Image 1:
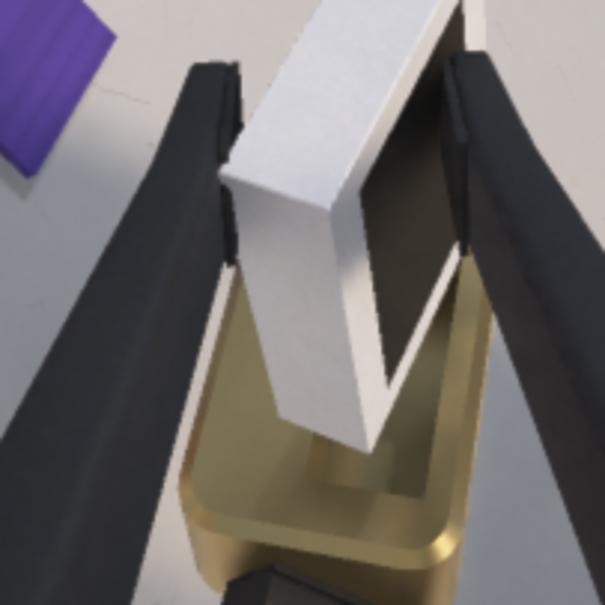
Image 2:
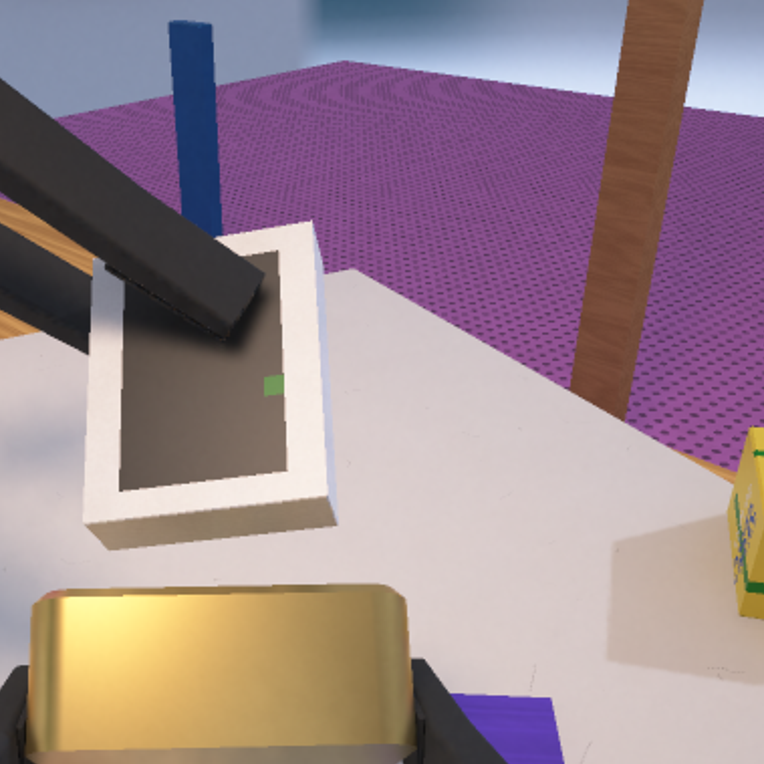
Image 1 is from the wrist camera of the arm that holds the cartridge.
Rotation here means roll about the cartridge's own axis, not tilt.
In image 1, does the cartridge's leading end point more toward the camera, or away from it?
Away
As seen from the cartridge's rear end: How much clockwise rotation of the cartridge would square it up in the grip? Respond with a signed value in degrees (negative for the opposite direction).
-27
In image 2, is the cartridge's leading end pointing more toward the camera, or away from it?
Toward
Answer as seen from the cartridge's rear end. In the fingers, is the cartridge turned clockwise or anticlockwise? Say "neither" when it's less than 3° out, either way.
Clockwise
